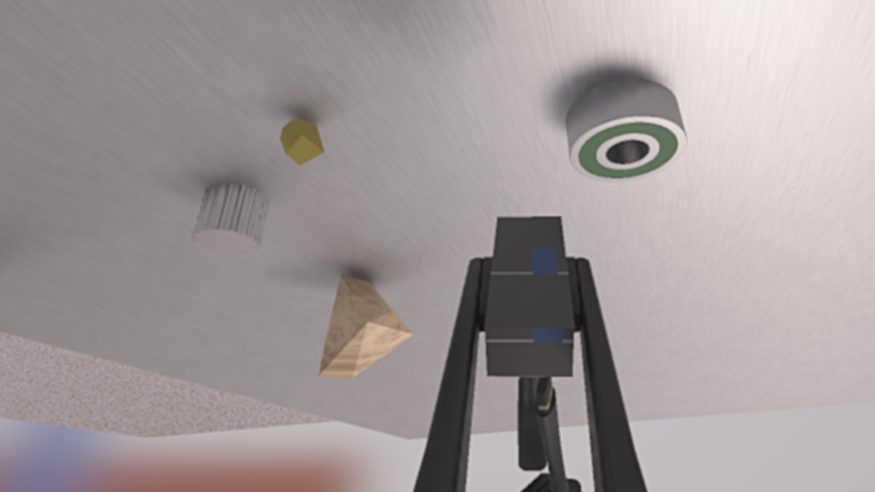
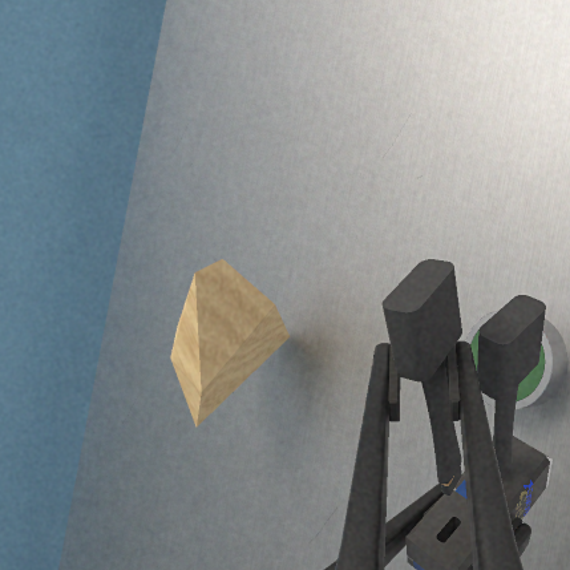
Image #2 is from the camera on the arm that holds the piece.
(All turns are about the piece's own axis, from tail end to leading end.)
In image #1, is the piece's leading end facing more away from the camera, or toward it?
toward
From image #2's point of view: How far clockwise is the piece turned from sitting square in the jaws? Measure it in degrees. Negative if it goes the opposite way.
29
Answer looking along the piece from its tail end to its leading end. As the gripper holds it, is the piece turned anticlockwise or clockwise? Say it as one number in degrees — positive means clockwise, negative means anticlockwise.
29
